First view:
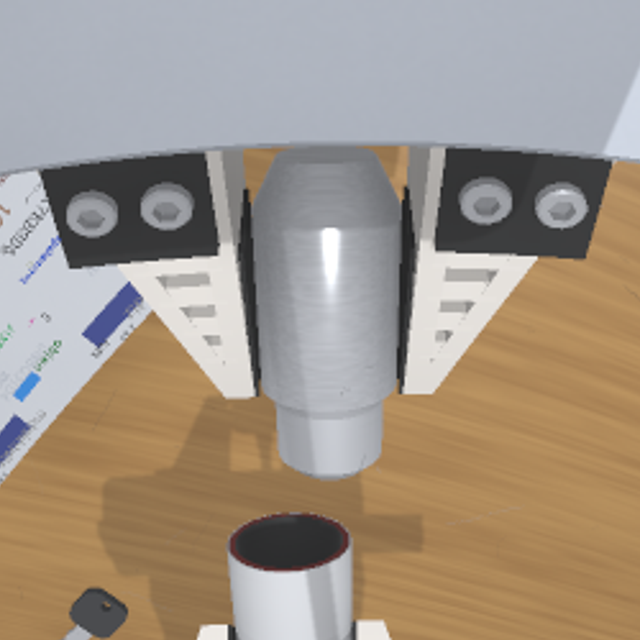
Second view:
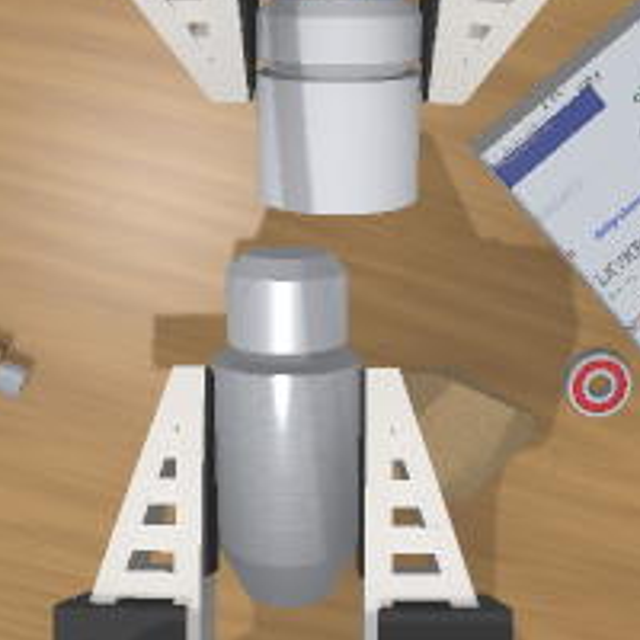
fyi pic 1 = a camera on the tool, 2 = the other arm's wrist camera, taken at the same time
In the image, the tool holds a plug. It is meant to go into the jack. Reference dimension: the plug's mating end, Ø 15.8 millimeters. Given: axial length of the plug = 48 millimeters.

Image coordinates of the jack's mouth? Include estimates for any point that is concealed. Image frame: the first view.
[289, 540]
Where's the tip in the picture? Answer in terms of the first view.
[330, 460]
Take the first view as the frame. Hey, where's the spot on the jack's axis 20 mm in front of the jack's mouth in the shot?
[282, 417]
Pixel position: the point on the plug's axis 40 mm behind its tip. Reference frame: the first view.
[326, 209]
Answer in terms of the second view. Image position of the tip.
[286, 252]
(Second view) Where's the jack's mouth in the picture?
[337, 194]
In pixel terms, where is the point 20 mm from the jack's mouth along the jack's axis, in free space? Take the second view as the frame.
[336, 348]
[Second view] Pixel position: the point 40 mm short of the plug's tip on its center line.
[288, 537]
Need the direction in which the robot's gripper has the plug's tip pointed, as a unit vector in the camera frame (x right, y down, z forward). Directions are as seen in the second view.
[0.01, -0.94, -0.35]
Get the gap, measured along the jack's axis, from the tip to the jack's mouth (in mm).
9.7 mm
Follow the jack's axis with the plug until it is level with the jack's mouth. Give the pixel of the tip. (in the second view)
[285, 179]
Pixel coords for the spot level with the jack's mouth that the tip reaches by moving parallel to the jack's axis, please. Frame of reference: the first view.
[331, 516]
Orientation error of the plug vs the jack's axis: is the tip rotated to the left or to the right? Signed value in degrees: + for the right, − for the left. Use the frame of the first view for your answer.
0
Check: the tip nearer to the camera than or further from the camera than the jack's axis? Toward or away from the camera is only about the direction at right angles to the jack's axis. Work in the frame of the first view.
Further
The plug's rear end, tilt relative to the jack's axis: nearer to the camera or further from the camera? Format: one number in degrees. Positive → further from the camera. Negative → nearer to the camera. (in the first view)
-8
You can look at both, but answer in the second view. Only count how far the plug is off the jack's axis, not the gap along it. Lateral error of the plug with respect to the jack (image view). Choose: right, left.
Left
